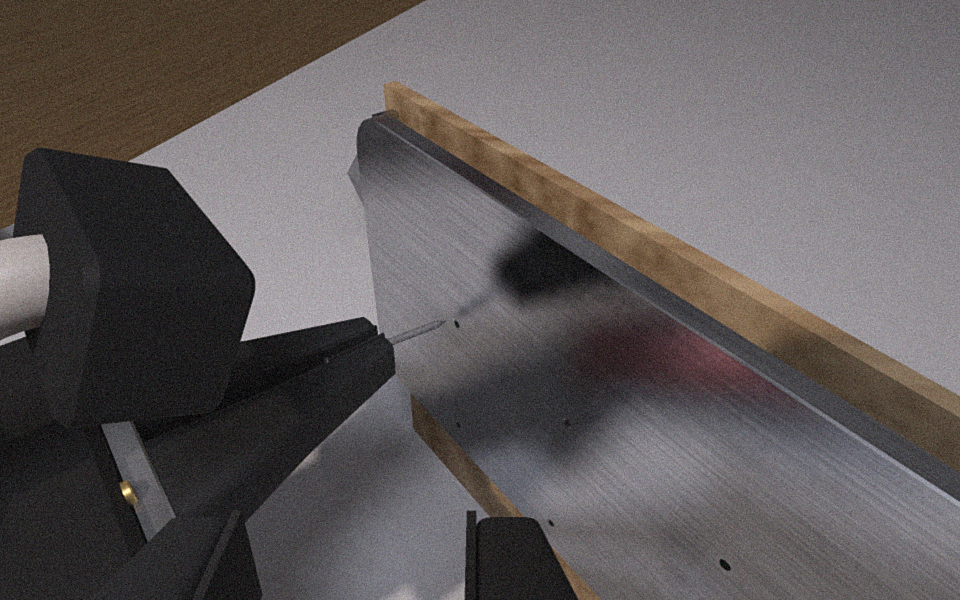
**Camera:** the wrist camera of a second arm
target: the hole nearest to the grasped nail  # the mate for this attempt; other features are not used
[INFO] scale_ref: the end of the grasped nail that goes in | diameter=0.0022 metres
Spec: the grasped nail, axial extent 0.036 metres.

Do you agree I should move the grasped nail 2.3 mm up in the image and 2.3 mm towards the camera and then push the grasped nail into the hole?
Not yet. That move goes the wrong way. Tilt the grasped nail's back end 5 degrees down in the image, pivoting on its tip. Move the grasped nail 2.3 mm down in the image and 2.3 mm towards the camera. Then push it straight in.
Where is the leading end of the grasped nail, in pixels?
[446, 320]
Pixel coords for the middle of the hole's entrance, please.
[456, 324]
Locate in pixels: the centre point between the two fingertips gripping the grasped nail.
[381, 343]
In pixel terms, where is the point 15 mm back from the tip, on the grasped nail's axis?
[399, 338]
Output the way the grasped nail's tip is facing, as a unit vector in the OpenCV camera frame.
[0.82, -0.30, 0.49]
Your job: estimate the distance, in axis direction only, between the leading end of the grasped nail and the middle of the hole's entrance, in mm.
1.4 mm
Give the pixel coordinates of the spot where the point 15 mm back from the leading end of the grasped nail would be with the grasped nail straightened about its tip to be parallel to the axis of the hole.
[401, 342]
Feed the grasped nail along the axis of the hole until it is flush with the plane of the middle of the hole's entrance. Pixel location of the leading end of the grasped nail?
[450, 318]
